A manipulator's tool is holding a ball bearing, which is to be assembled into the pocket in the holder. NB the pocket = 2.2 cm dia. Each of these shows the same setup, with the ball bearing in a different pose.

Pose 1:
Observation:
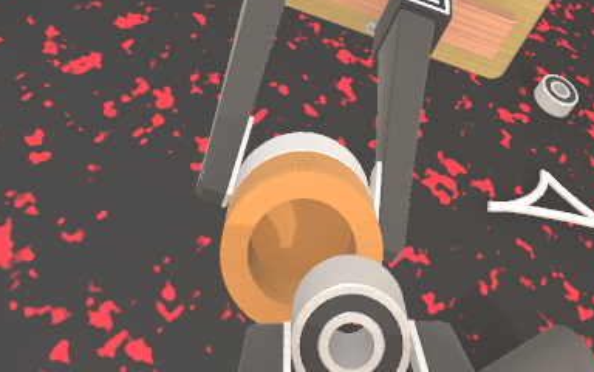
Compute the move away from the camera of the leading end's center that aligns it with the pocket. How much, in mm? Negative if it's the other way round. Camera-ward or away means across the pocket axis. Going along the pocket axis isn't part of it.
-7.4
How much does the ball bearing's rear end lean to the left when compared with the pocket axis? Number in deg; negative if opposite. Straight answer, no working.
2.0
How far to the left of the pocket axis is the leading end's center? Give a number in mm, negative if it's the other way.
-8.0
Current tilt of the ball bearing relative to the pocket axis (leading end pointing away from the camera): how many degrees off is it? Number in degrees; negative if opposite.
1.2
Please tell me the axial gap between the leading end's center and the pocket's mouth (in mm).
9.0 mm

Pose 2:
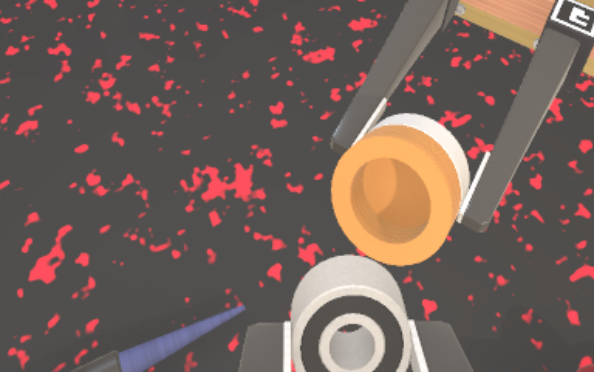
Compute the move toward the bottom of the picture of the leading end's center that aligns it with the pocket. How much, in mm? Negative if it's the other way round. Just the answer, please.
-0.7
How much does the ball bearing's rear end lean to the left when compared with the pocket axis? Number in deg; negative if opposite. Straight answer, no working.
-25.5
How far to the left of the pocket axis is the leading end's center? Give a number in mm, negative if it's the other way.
-7.4
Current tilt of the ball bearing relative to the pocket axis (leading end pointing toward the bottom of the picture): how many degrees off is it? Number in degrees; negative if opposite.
-1.9
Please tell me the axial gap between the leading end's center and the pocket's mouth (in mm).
50.3 mm

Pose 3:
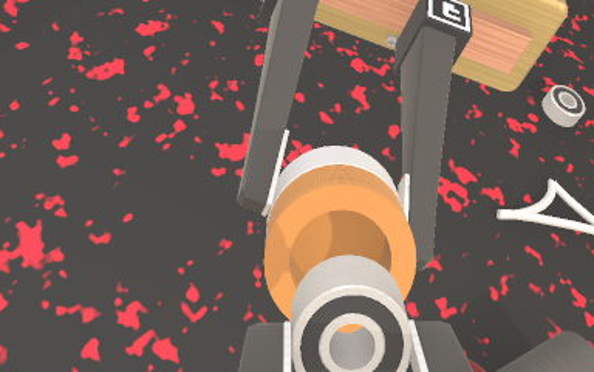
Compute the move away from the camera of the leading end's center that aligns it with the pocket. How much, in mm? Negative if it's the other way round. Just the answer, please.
0.0
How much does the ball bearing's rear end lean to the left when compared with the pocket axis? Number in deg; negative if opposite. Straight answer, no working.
0.0
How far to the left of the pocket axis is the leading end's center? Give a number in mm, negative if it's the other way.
0.0
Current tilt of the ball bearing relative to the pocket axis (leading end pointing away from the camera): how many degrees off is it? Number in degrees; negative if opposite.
0.0
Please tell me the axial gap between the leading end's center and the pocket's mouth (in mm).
17.8 mm

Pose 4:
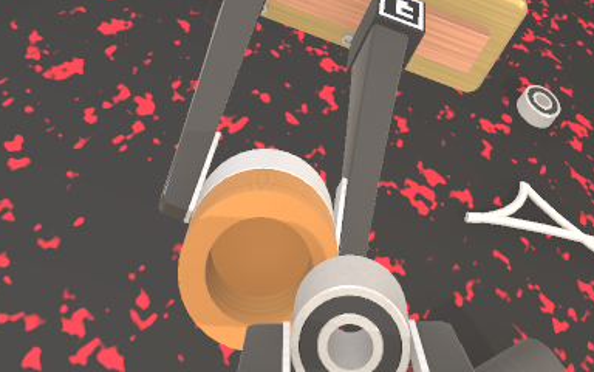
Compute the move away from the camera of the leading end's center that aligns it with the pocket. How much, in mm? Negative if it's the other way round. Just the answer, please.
-2.6
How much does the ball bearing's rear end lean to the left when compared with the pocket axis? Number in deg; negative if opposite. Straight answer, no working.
4.9
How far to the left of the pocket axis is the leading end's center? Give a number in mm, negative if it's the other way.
-17.6
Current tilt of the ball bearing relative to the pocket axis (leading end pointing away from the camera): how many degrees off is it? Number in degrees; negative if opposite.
-0.1
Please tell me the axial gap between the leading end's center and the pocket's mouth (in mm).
11.0 mm

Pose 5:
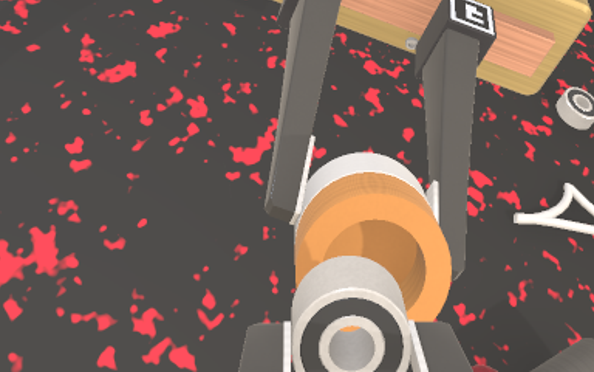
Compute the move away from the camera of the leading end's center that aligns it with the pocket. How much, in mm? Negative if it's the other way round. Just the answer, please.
1.4
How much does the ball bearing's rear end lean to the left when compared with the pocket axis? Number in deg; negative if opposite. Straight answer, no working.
1.2
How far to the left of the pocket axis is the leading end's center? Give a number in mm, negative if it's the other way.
6.4
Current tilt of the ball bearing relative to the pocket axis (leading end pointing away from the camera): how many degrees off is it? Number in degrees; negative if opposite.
-1.8
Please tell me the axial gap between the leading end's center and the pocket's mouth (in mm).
13.5 mm

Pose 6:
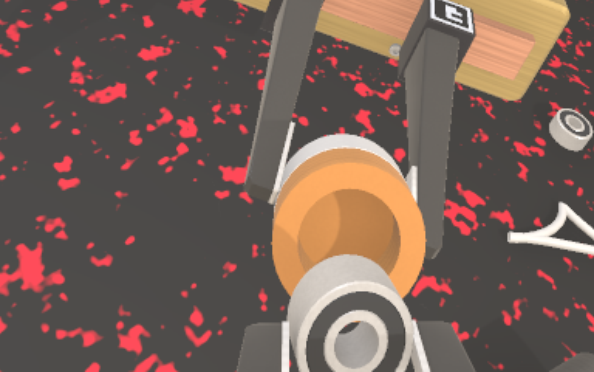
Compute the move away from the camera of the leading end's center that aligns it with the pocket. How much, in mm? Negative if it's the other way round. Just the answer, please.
-5.7
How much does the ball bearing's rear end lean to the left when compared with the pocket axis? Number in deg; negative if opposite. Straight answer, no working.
-8.8
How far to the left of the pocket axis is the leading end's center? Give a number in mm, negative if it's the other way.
3.6
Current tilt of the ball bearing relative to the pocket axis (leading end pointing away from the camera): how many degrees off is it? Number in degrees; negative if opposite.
-3.7
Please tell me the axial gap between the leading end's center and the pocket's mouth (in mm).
15.8 mm

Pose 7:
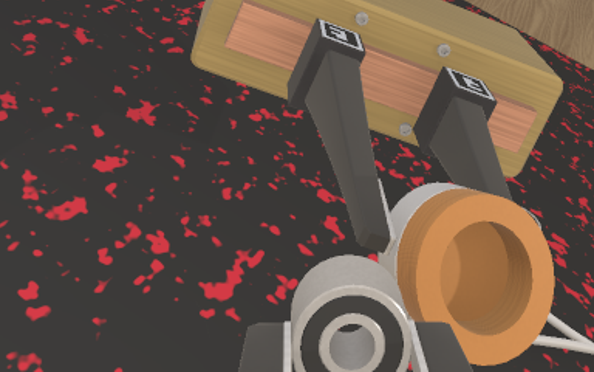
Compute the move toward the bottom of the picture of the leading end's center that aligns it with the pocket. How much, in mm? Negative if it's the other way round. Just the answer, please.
-1.7
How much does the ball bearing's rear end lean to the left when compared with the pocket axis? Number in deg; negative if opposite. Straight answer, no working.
12.0
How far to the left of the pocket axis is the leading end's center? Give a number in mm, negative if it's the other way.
34.2
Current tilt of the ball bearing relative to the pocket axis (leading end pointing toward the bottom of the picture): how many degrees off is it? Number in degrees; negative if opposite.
-16.2
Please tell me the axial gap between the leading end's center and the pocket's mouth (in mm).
8.9 mm

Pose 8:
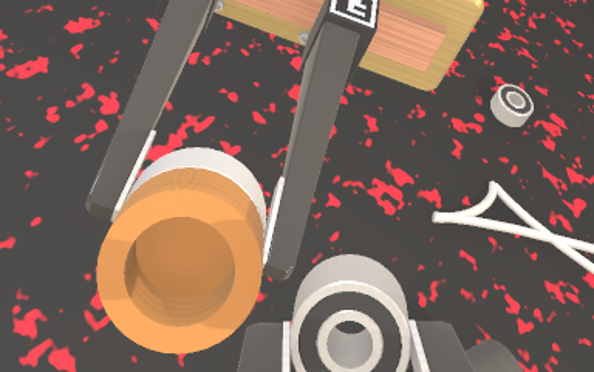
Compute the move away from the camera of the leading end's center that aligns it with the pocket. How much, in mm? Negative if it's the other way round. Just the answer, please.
-1.0
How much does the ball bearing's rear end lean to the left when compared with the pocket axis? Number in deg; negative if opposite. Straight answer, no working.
5.9
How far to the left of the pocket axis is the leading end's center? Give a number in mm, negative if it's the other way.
-33.6
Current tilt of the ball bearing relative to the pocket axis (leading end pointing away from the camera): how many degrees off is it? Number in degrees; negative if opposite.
2.7
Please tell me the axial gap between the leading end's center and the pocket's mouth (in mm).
9.5 mm
